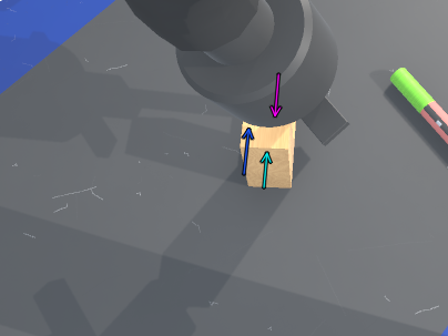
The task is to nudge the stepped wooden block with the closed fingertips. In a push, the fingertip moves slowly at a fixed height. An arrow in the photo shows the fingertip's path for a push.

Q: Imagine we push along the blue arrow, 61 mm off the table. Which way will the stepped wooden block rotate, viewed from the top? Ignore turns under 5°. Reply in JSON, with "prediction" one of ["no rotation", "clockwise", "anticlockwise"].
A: {"prediction": "clockwise"}
